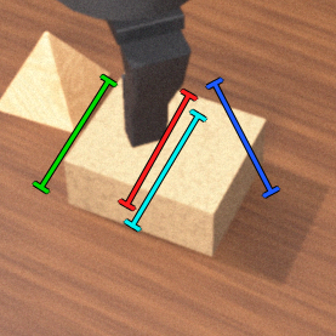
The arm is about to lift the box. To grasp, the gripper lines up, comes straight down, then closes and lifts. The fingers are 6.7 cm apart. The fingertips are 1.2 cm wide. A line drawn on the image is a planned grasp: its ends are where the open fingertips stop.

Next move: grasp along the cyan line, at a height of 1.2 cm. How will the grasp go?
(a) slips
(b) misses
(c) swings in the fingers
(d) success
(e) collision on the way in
d
